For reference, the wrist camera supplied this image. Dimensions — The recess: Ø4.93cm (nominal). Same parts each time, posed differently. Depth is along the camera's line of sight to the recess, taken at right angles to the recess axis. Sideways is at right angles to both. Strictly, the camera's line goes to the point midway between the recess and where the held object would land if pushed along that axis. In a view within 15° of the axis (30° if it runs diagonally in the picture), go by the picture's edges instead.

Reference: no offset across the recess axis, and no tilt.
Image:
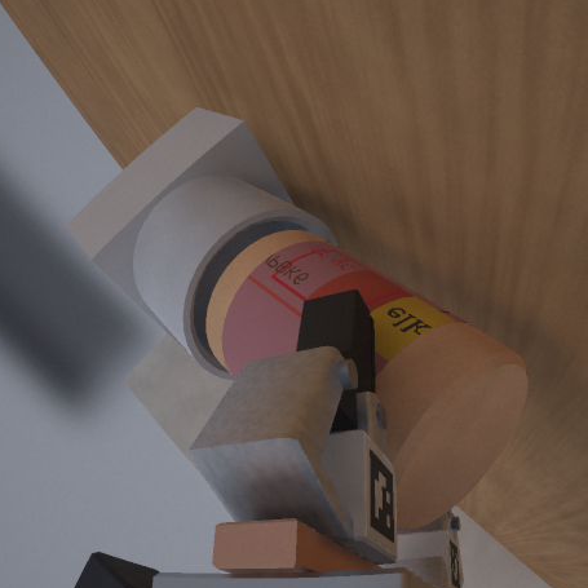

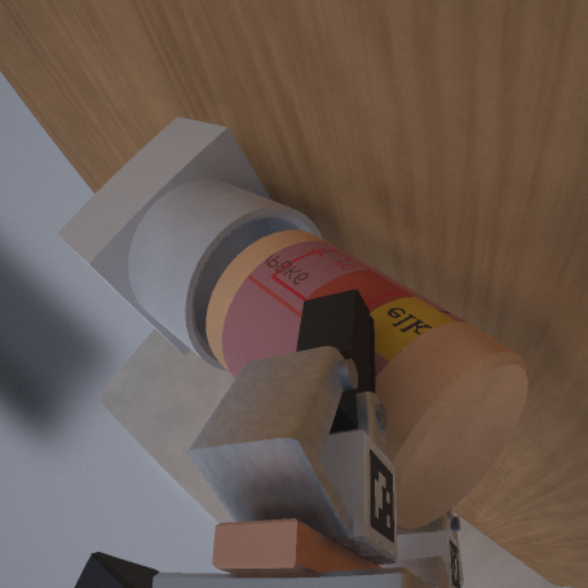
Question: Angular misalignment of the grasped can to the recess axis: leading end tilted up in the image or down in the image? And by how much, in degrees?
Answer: 4.4 deg up

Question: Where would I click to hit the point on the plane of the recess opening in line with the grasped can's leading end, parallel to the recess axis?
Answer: [249, 288]

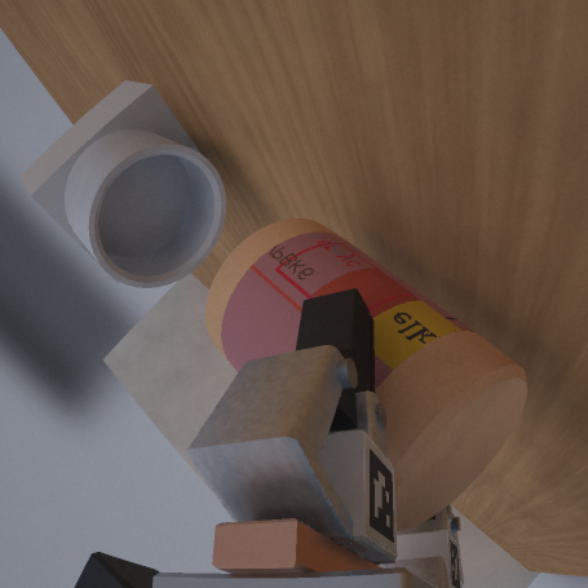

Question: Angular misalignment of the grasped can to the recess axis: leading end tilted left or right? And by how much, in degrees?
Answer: 1.4 deg right

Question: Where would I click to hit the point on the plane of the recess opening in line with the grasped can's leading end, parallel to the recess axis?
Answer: [181, 223]

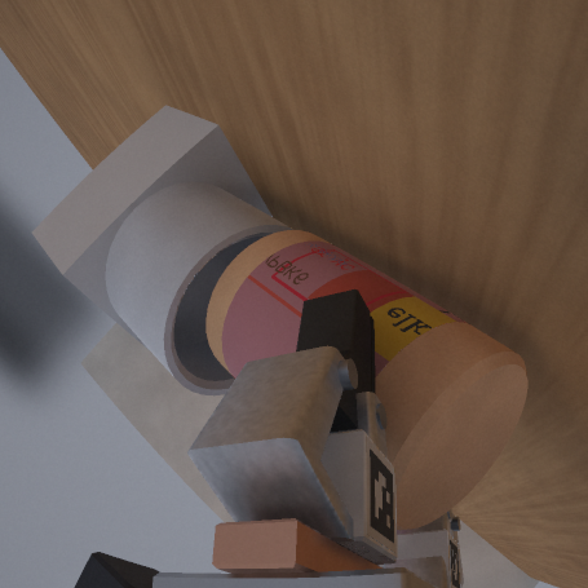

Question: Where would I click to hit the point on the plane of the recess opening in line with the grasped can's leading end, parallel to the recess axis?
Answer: [268, 299]

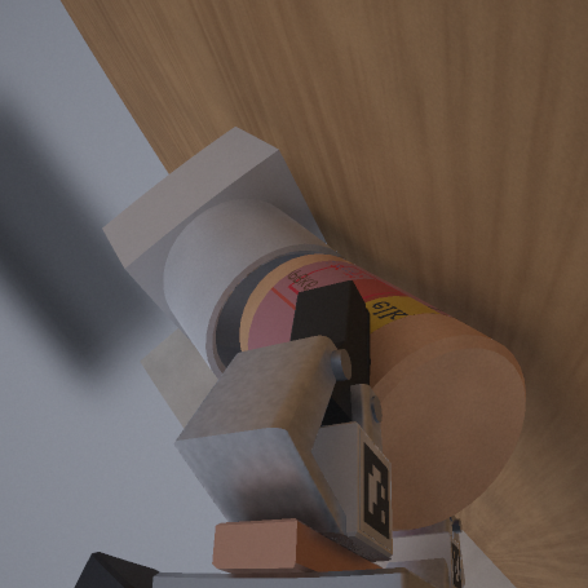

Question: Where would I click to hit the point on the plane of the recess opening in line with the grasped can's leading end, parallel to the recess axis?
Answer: [299, 315]

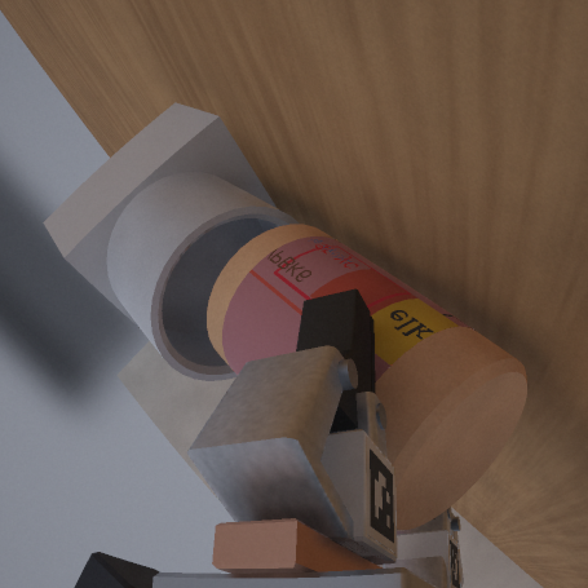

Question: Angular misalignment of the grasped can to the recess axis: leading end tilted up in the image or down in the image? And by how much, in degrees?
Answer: 1.7 deg up

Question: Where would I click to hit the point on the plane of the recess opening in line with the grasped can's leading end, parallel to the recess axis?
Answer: [265, 289]

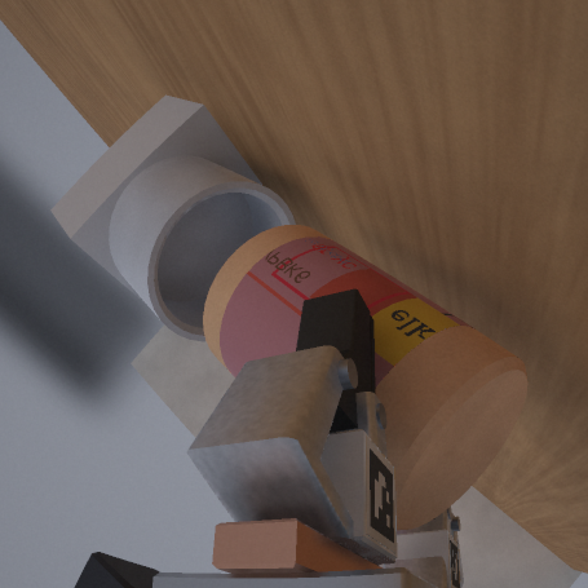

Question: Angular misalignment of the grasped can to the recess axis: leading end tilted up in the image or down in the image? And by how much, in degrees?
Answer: 1.0 deg up

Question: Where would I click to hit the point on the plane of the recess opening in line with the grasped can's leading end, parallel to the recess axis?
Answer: [228, 265]

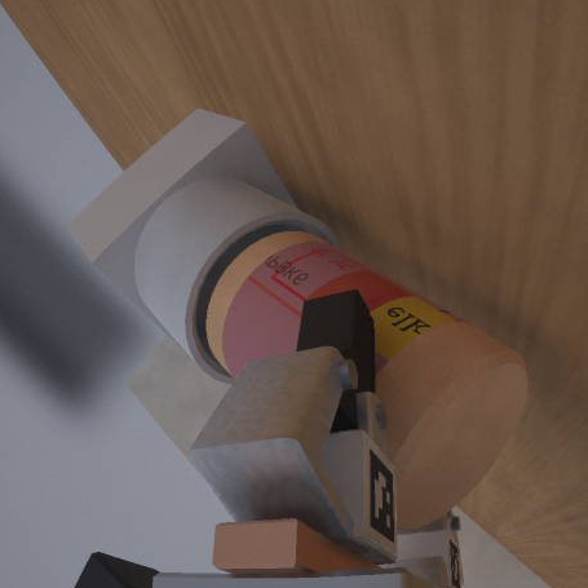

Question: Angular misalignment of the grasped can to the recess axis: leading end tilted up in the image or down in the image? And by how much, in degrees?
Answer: 0.3 deg down

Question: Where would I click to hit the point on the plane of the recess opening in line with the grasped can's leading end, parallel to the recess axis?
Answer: [272, 303]
